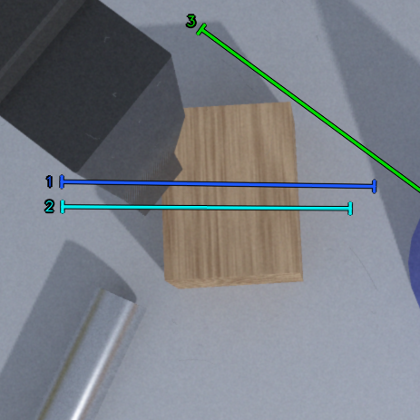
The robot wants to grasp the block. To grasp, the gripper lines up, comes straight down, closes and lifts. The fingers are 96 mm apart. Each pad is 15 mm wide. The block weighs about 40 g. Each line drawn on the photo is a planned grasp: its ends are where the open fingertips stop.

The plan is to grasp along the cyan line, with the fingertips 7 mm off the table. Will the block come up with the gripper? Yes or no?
Yes
